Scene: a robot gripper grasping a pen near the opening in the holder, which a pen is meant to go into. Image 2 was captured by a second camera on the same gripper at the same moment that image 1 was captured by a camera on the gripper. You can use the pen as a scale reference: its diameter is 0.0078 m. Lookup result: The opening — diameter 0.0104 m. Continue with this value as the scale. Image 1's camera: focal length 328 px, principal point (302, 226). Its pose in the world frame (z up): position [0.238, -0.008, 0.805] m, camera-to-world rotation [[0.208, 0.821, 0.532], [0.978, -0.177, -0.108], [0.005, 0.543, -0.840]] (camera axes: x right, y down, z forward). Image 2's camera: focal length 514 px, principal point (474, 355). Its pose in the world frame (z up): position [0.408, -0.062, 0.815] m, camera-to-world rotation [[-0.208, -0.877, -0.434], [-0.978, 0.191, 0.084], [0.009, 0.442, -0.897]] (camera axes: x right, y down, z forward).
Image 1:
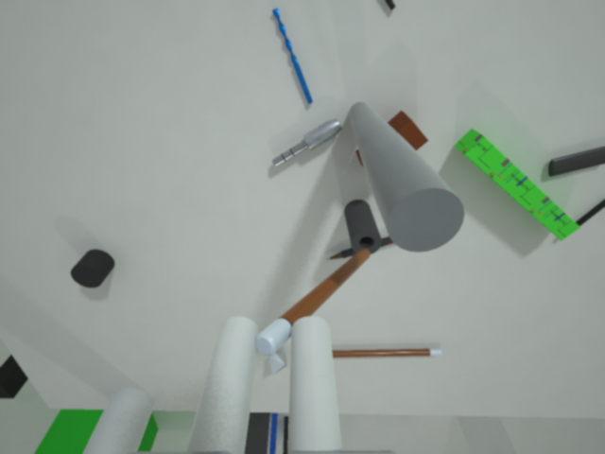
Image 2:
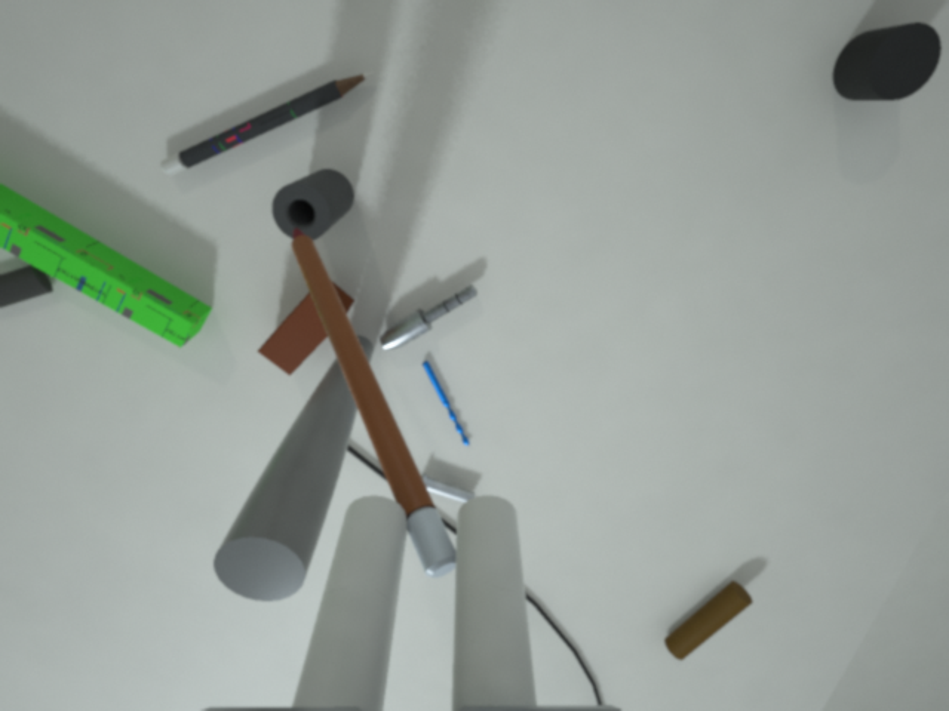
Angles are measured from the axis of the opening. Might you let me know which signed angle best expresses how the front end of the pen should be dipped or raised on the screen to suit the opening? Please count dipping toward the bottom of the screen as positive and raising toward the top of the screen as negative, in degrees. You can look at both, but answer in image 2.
+20°

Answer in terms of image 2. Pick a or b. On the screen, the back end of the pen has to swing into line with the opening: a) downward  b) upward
b

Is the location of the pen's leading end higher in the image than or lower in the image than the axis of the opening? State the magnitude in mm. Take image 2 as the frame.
Lower, 2.6 mm

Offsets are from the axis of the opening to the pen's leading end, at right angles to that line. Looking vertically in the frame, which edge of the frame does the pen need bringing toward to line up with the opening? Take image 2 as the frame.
The top edge

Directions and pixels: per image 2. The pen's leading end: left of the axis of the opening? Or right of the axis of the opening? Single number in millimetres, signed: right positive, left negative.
0.7

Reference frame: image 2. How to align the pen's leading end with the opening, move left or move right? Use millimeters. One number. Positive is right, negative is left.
-0.7
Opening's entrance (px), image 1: (366, 243)
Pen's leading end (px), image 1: (368, 250)
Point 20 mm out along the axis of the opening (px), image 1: (371, 260)
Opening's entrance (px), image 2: (301, 213)
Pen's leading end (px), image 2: (294, 226)
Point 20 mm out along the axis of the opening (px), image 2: (284, 224)
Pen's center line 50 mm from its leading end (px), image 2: (331, 311)
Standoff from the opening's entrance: 11.8 mm
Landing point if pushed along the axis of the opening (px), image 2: (303, 220)
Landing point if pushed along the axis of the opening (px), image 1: (366, 240)

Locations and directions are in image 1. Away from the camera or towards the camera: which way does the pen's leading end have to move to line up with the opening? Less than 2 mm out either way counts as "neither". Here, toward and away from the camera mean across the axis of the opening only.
Away

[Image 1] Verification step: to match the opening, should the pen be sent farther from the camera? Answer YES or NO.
YES

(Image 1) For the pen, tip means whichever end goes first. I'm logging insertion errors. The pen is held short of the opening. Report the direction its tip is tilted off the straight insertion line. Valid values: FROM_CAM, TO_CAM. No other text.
FROM_CAM
